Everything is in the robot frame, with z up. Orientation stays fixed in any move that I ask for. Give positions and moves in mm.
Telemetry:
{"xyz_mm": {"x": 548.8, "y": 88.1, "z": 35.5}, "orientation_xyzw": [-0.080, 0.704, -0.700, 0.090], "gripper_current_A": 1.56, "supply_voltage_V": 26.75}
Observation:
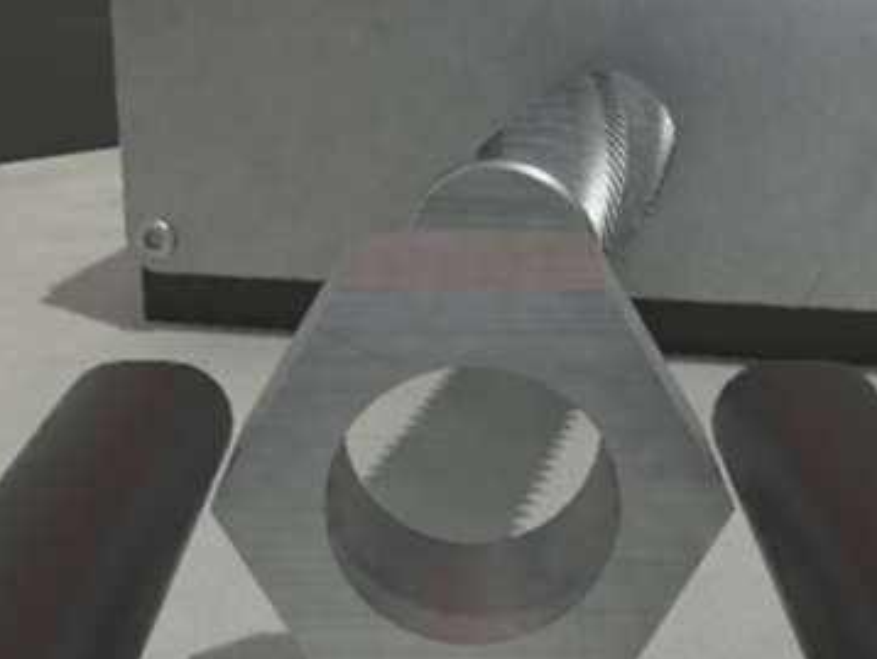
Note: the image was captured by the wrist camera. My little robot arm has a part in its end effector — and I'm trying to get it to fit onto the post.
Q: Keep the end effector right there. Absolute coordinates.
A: {"x": 548.8, "y": 88.1, "z": 35.5}
